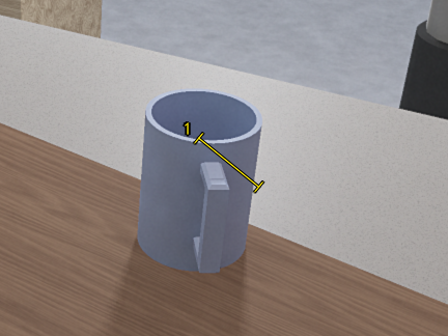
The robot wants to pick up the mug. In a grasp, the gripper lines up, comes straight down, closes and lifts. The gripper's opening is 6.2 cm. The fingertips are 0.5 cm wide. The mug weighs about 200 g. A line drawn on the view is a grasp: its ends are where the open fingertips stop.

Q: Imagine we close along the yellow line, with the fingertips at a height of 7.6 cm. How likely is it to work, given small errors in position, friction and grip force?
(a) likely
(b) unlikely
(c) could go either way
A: a
